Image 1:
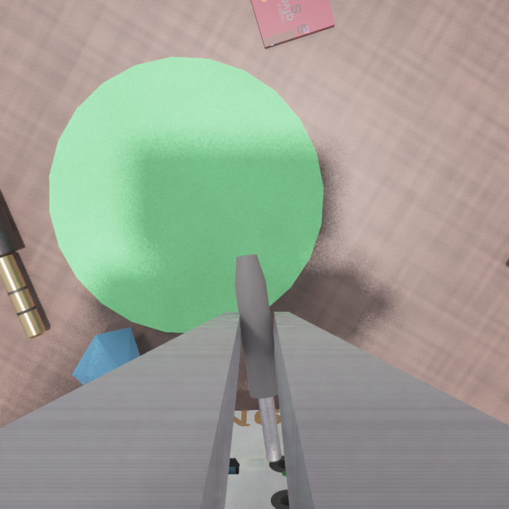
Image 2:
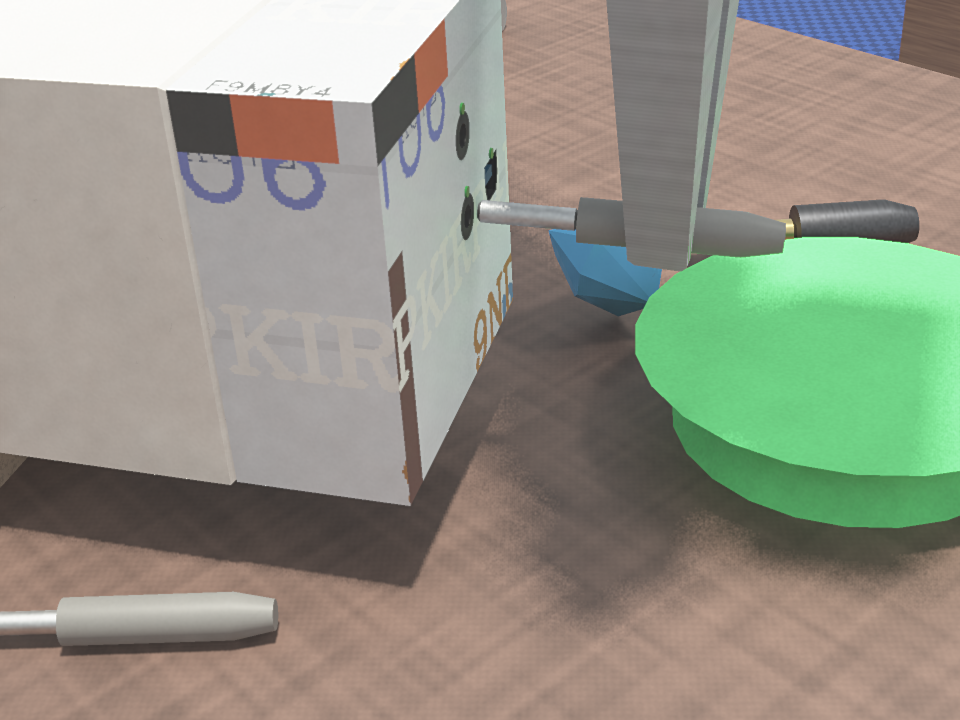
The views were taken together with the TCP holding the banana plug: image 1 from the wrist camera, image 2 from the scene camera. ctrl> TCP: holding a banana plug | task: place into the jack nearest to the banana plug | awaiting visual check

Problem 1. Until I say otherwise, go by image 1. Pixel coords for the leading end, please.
[274, 459]
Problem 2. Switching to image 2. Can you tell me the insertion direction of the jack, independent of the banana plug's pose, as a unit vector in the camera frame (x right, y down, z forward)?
[-0.96, -0.11, 0.25]
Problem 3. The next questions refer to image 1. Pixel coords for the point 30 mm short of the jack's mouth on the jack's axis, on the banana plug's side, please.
[281, 352]
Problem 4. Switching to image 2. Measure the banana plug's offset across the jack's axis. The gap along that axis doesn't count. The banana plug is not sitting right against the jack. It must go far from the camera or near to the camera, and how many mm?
Near to the camera, by 2.5 mm.
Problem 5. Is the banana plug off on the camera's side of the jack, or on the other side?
the other side
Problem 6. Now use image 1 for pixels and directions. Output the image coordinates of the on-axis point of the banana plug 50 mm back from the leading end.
[248, 270]
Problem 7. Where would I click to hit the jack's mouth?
[285, 464]
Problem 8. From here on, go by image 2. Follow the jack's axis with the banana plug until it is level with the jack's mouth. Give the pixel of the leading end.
[471, 210]
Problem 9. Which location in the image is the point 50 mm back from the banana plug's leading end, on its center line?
[762, 236]
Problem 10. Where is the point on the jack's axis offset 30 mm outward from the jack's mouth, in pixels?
[635, 230]
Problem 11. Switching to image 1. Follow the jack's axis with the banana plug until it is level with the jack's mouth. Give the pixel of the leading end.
[274, 464]
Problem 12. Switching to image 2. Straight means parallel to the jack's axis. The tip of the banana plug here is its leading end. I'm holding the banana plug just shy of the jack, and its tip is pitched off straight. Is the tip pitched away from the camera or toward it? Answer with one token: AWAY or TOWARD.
TOWARD
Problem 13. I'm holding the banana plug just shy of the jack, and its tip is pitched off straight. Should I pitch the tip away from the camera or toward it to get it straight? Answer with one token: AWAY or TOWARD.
AWAY
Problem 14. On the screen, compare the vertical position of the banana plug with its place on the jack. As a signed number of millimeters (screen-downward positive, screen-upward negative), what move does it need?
+1.2 mm
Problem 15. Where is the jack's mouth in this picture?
[467, 216]
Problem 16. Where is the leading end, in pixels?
[478, 210]
